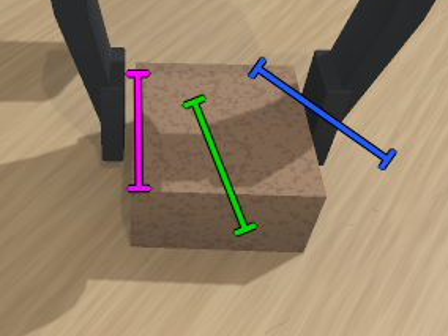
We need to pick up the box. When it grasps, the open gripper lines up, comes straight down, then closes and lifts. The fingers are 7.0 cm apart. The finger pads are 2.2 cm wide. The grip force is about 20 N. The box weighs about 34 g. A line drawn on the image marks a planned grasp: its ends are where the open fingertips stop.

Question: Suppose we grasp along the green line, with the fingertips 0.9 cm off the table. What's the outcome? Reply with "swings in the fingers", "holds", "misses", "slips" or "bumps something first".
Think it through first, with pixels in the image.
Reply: Open fingertips: (194, 101) and (245, 229)
Way in: a finger hits the box at (291, 187).
Answer: bumps something first
